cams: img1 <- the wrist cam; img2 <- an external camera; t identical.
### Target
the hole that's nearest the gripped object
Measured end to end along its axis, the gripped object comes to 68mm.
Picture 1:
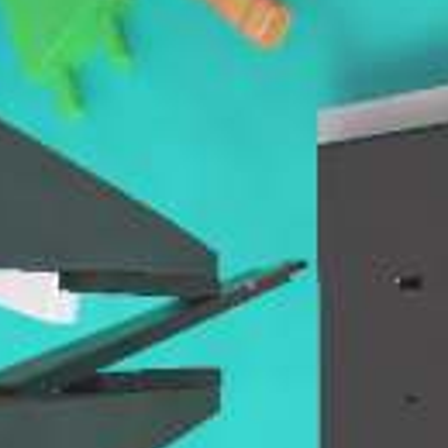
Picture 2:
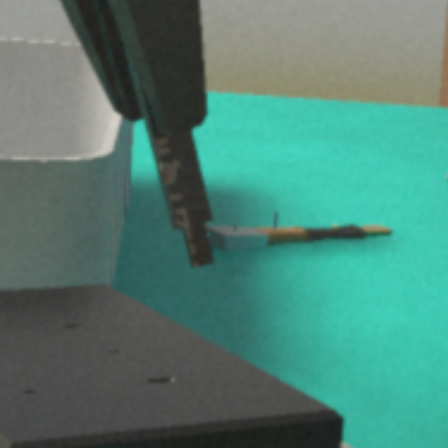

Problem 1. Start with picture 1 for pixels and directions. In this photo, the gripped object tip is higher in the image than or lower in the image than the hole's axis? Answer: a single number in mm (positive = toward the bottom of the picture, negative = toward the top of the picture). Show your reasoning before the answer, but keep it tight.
Tip at (296, 264), hole at (409, 282)
Gap along the axis ≈ 20.7 mm
Pushed straight in, it lands at (384, 268)
Its miss has a component of 13.1 px toward the top of the picture
Scale that way ≈ 6.06 px/mm
Offset = 13.1 / 6.06 = 2.2 mm
Answer: -2.2
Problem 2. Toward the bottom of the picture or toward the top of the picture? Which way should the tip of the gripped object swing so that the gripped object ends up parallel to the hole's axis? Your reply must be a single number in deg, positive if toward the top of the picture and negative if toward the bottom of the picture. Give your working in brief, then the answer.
Tip at (296, 264)
50 mm back along its center line: (89, 353)
If it were straight, that would be at (24, 251)
The difference has a component of 97.6 px toward the bottom of the picture
At about 7.84 px/mm, that's 97.6 / 7.84 = 12.4 mm
Its rear end leans asin(12.4 / 50) = 14° that way, so its tip points toward the top of the picture
Answer: -14
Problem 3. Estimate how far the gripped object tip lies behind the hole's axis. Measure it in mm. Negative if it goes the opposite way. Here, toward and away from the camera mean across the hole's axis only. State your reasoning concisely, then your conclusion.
Picture 1: tip at (296, 264), hole at (409, 282)
Picture 2: tip at (203, 265), hole at (160, 380)
Let g be the gap along the axis, d the offset away from picture 1's camera, and s the offset downward in picture 1
s ≈ -2.2 mm
In picture 1 it looks 17.6 mm out along the axis: 0.64 g + 0.77 d + 0.01 s = 17.6
In picture 2 it looks 20.0 mm out along the axis: 0.96 g + 0.11 d + 0.25 s = 20.0
Solving: g = 20.8 mm, d = 5.6 mm
Answer: 5.6
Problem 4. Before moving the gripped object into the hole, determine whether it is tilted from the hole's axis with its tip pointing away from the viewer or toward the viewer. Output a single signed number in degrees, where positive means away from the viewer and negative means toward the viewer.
13
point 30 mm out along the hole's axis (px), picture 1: (278, 277)
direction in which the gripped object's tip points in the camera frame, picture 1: [0.57, -0.26, 0.78]
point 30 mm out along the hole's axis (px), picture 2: (171, 210)
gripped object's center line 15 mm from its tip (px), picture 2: (182, 181)
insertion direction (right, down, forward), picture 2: [-0.09, 0.98, 0.17]
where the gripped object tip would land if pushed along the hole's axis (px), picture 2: (195, 381)
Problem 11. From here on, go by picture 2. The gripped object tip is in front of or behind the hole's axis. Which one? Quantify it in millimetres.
behind, 0.2 mm
